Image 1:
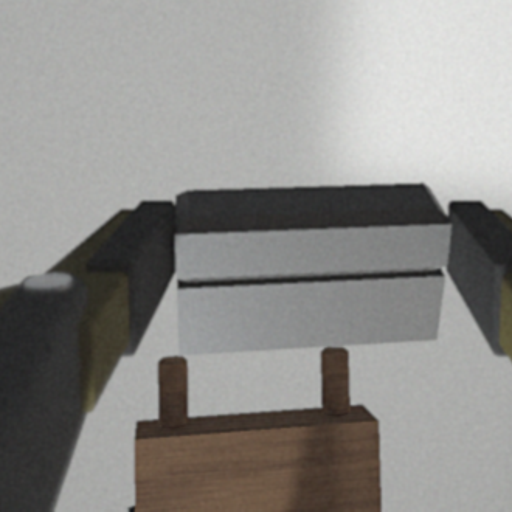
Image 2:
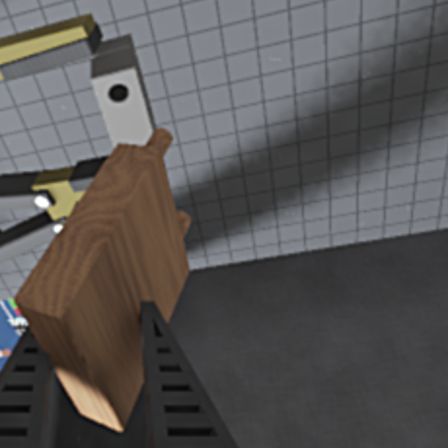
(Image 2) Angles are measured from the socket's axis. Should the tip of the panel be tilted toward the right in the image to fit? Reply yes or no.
no
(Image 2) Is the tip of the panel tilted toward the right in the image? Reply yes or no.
yes
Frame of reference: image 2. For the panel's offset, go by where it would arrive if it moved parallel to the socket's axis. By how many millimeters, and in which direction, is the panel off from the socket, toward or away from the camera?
6.5 mm away from the camera
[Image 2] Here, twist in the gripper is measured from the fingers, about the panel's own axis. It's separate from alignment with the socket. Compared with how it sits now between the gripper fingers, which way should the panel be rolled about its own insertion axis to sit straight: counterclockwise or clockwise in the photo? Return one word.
clockwise
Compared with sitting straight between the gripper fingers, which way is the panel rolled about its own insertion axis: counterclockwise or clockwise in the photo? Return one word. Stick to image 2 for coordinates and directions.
counterclockwise
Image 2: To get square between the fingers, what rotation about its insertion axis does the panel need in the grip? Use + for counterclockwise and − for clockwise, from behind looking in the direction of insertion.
-16.8°
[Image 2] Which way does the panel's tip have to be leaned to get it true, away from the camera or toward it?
Away
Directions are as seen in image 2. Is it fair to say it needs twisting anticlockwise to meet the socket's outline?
Yes
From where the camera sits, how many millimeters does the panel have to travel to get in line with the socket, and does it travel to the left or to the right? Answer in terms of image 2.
9.4 mm, to the left
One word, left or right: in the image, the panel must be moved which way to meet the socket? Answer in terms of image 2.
left
